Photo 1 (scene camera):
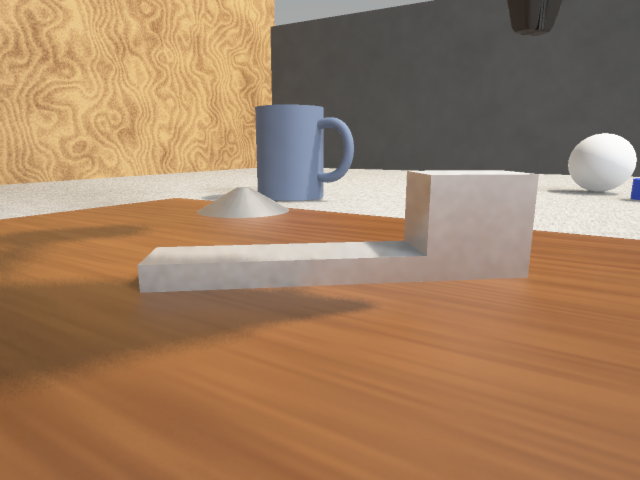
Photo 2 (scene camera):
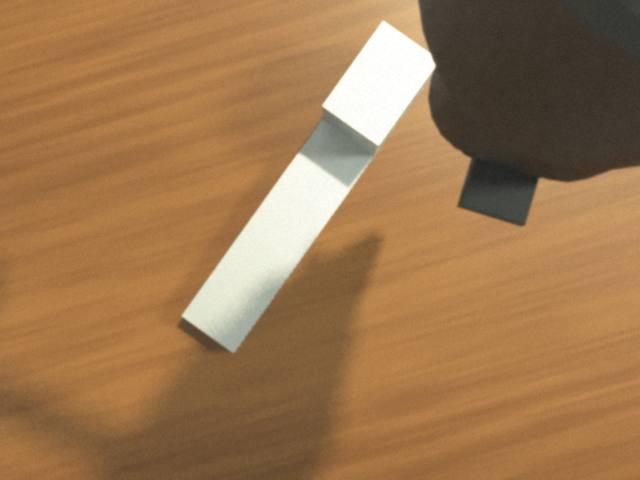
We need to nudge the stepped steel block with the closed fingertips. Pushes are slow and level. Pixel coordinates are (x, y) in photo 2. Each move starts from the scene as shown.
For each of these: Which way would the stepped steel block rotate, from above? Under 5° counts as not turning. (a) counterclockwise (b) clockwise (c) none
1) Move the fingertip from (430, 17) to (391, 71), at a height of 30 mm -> c
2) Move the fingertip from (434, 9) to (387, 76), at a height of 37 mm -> c
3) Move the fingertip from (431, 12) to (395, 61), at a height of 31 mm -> c
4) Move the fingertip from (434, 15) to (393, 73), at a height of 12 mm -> c
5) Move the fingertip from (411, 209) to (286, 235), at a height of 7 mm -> b
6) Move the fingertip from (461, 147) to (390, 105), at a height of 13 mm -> a
